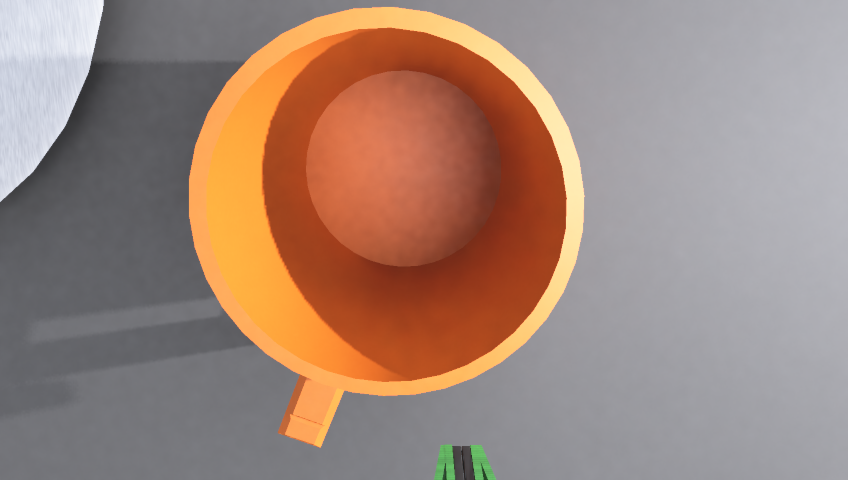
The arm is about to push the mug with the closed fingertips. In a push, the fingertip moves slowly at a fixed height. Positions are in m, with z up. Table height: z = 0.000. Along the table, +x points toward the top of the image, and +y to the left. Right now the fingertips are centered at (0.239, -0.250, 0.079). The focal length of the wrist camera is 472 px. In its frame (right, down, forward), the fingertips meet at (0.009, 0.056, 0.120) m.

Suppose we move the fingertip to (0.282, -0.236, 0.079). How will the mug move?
It slides along with almost no turn.

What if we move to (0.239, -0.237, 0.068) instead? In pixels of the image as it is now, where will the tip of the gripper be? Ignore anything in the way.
(412, 431)

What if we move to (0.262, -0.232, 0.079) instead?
(389, 379)

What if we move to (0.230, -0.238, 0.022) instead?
(417, 373)
